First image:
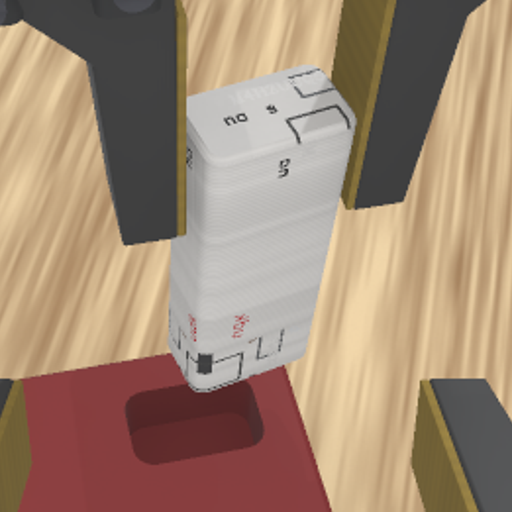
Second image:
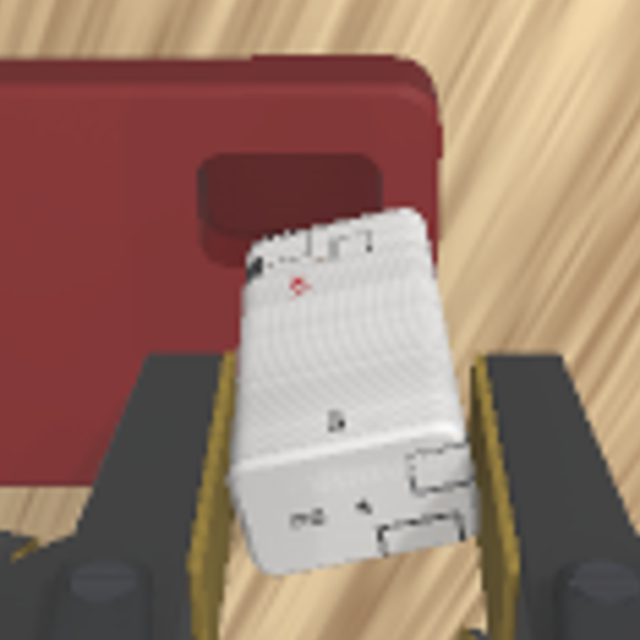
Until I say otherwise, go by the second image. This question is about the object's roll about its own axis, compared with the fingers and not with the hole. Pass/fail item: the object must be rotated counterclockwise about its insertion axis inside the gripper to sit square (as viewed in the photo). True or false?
False
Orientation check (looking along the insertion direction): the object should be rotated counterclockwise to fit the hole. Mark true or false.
False
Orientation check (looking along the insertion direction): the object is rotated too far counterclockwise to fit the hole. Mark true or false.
True
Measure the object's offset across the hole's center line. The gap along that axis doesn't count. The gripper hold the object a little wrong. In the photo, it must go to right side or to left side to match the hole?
Left side
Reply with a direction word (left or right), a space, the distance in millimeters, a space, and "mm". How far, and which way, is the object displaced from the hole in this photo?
right 7.2 mm
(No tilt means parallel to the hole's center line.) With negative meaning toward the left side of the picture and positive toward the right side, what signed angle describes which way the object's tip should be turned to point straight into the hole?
+2°
